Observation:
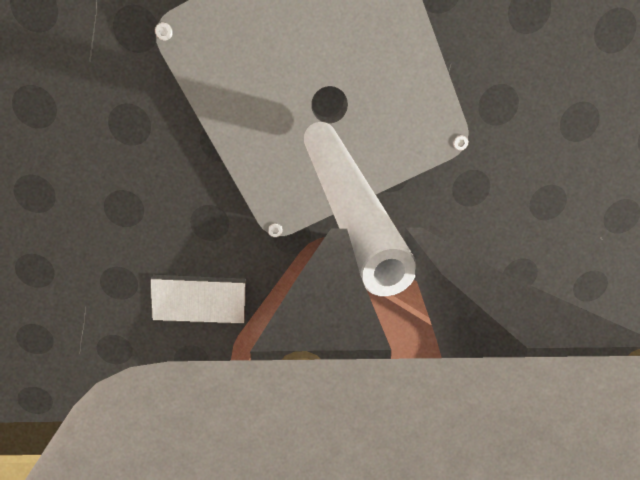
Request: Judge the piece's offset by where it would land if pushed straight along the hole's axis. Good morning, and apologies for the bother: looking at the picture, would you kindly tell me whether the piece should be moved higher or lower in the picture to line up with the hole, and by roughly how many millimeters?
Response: Higher, by 11.0 mm

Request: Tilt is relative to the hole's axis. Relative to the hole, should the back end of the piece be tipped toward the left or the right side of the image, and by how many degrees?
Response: Toward the left side, 6 degrees

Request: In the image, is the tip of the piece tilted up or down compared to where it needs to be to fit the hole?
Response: up

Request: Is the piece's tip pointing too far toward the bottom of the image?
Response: No

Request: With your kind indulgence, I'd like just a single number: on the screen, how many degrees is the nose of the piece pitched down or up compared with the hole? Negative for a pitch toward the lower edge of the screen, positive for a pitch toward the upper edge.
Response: +5°

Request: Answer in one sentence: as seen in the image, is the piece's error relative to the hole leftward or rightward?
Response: Its error is leftward.

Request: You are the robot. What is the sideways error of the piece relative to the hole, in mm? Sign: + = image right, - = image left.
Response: -4.8 mm

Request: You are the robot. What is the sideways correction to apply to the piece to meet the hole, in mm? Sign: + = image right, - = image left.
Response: +4.8 mm
